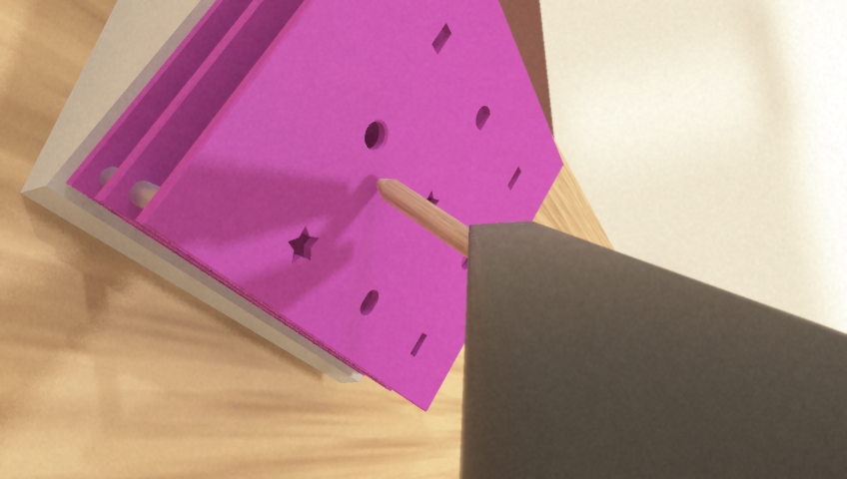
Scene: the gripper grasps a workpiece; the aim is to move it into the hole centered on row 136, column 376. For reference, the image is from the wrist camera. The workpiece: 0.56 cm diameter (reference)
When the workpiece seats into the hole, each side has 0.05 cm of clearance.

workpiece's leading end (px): (379, 182)
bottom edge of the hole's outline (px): (372, 150)
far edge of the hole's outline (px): (385, 139)
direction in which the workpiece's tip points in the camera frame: [-0.75, -0.52, 0.42]
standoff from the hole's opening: 1.4 mm
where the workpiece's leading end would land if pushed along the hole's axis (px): (375, 181)
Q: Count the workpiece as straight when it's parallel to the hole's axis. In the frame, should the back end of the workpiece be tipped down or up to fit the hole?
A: up
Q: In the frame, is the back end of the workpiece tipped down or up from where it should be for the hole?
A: down
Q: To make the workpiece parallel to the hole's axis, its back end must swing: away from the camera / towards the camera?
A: towards
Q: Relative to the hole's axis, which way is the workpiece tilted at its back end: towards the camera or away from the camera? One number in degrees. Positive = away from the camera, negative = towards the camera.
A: 8
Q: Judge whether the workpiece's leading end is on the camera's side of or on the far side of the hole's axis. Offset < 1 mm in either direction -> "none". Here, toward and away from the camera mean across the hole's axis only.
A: far side
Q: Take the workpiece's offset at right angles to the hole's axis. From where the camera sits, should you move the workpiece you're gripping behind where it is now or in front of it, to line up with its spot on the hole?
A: In front
